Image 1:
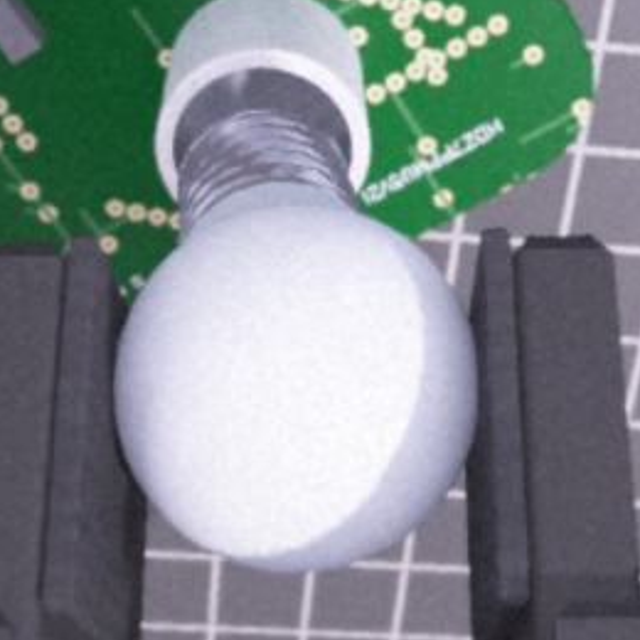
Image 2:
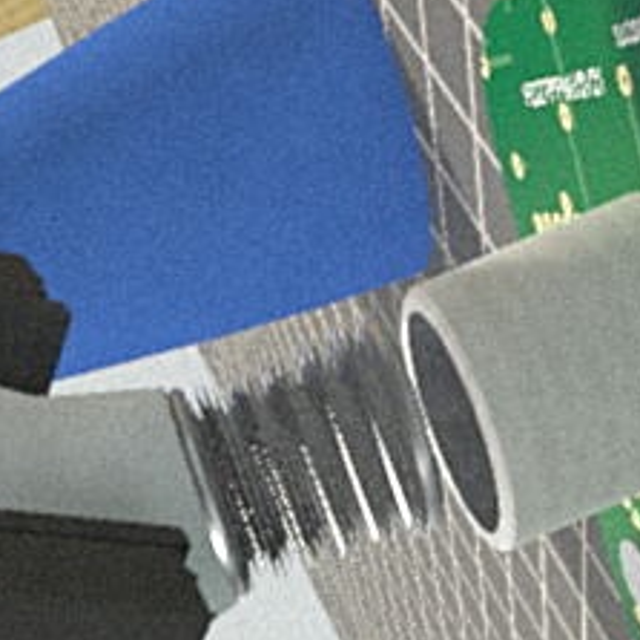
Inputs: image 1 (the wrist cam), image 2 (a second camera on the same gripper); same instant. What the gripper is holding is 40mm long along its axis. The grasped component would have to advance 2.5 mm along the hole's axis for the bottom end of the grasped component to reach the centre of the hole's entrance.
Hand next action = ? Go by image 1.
Tilt the grasped component's rear end 5° left, pivoting on its leading end. Shift the grasped component 1.7 mm toward the camera. Then push it straight in.
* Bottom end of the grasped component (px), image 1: (263, 184)
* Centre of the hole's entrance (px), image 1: (263, 151)
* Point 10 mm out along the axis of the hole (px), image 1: (261, 208)
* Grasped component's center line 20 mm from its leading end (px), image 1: (285, 313)
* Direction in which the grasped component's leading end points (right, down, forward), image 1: [-0.15, -0.47, 0.87]
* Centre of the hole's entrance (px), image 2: (452, 425)
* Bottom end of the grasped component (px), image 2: (412, 420)
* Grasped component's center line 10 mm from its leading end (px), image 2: (261, 475)
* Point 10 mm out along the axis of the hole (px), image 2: (307, 487)
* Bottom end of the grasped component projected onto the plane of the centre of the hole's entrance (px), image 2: (449, 404)
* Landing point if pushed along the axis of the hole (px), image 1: (263, 170)
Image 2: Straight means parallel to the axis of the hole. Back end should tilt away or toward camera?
toward
